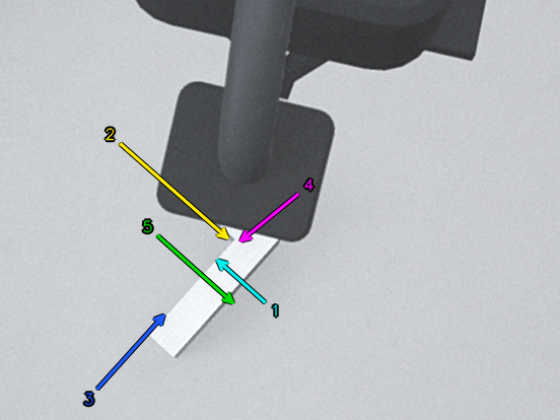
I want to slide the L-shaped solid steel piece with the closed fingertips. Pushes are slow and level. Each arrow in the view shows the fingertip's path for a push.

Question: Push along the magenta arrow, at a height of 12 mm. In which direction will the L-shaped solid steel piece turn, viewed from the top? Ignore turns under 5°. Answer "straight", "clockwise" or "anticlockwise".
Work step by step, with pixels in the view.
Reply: The push goes from (297, 194) to (241, 240).
In the view, it goes mostly left.
The center of mass is at (216, 258).
The push's line passes through the center of mass.
Pushing left, through the center of mass, slides it with almost no turn.
Answer: straight
